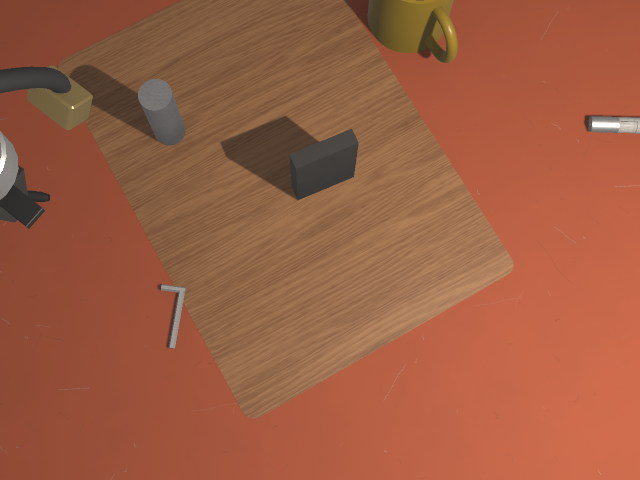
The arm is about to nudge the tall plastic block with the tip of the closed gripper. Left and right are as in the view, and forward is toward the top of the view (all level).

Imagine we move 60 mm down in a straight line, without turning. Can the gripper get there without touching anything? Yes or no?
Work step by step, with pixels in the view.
Path of the gripper's tip: (17, 210) to (40, 231)
Height above the table: 115 mm to 55 mm
Nothing is in the way.
Answer: Yes
